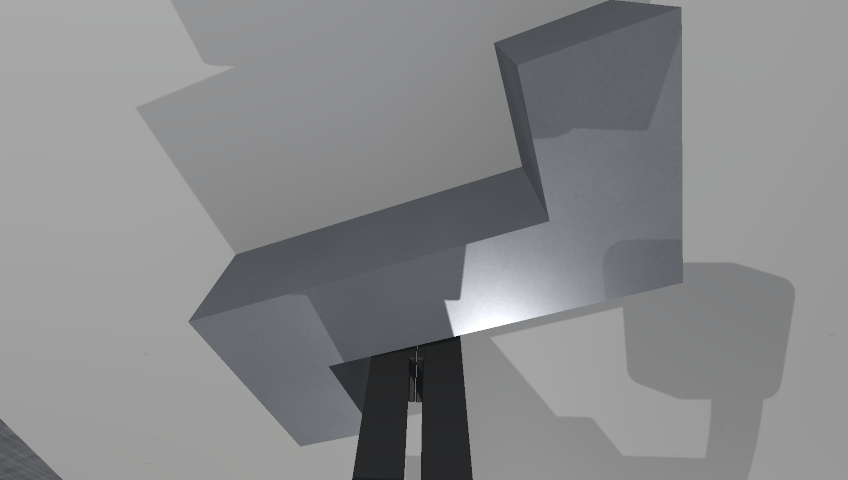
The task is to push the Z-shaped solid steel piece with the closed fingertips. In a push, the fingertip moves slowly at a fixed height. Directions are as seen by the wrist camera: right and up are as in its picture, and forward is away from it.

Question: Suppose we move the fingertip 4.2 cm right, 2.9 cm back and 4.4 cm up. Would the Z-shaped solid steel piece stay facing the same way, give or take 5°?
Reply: No

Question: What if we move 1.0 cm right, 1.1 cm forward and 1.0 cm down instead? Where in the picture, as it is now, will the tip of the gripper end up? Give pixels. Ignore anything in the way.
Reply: [442, 357]

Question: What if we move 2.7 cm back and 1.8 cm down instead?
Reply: [415, 421]

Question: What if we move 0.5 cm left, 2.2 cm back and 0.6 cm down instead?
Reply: [401, 375]
